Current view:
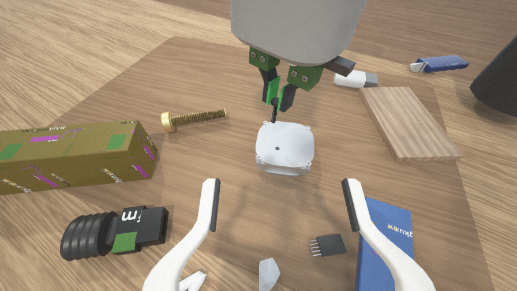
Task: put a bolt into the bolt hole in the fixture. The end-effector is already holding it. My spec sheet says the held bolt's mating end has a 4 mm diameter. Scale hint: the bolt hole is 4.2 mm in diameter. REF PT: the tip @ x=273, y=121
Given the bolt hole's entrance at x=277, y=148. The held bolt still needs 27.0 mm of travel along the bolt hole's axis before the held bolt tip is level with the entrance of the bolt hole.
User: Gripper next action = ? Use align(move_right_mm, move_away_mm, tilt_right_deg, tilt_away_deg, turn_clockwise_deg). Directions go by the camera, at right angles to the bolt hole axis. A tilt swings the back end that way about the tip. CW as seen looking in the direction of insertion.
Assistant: align(6.6, -8.2, -4, -2, 0)
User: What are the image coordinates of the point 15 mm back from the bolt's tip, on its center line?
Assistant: x=275, y=109
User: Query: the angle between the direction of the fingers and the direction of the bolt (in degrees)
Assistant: 0°
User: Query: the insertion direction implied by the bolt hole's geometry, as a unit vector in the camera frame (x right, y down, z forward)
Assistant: [0.00, 0.62, 0.79]
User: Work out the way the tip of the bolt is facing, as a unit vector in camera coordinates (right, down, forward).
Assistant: [-0.08, 0.64, 0.77]
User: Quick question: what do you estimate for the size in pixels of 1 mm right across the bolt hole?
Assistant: 1.0
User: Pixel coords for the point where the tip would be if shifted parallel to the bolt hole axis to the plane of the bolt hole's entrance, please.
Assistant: x=271, y=141
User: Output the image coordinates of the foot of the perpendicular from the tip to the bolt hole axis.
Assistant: x=279, y=129
